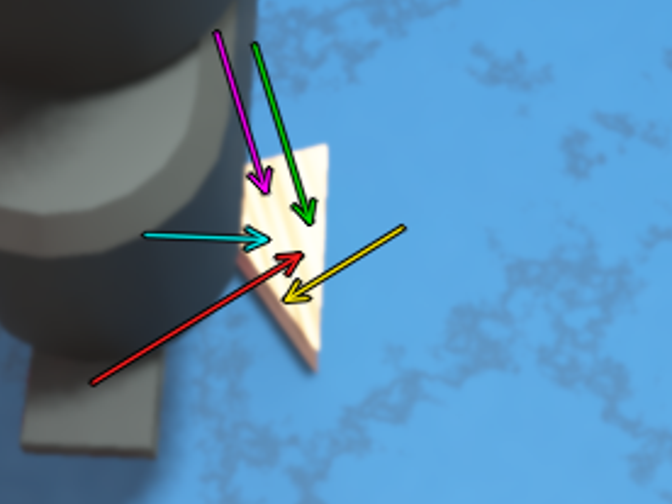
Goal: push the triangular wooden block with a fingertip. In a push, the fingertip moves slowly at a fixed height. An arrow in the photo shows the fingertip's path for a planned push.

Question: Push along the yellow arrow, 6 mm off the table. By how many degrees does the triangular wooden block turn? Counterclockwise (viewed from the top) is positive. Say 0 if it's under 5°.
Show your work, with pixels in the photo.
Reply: The push goes from [402, 228] to [286, 300].
In the photo, it goes mostly left.
The center of mass is at [279, 236].
The push's line passes below the center of mass.
Pushing left, below the center of mass, turns it clockwise.
Answer: -28
